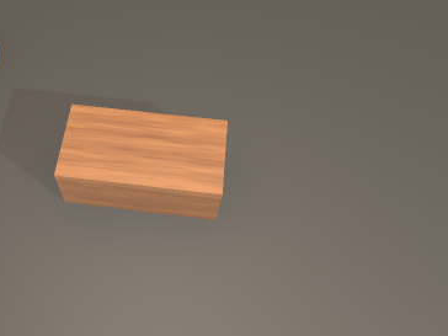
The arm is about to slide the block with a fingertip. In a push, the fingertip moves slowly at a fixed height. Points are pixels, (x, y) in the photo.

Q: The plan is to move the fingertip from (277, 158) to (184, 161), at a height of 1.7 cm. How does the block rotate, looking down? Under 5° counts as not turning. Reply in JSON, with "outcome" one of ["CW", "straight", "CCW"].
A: {"outcome": "straight"}

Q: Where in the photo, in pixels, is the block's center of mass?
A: (144, 162)
